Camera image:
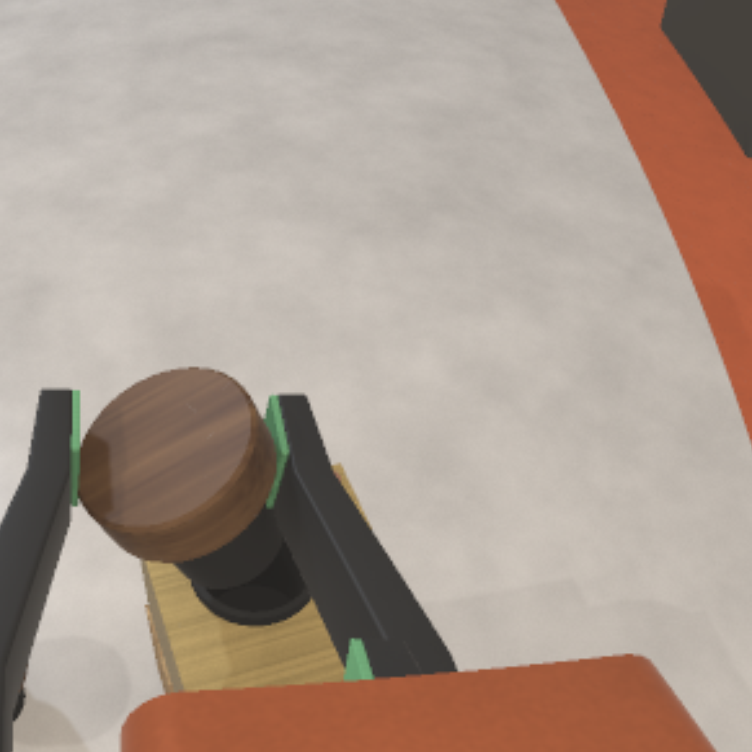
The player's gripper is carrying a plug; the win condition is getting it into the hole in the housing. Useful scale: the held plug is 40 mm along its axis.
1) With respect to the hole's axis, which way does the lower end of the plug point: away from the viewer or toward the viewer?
away

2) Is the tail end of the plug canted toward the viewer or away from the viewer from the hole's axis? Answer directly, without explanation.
toward

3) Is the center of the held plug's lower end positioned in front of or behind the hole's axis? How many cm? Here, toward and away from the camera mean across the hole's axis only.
in front, 0.39 cm

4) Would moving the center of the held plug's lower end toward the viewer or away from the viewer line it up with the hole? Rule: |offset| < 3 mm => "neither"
away

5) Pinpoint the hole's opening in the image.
[254, 560]

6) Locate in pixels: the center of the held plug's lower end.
[228, 536]

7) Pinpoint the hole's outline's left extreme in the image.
[195, 560]

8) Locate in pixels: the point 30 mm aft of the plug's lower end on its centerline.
[179, 468]

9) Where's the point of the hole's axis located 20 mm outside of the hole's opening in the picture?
[255, 515]

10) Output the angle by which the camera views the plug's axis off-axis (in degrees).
36.9°

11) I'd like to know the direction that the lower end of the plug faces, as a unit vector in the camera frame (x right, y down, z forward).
[0.37, 0.50, 0.78]

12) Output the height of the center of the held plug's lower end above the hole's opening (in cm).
1.69 cm

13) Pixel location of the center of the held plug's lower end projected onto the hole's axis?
[255, 523]

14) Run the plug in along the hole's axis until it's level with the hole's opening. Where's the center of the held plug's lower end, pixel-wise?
[229, 573]
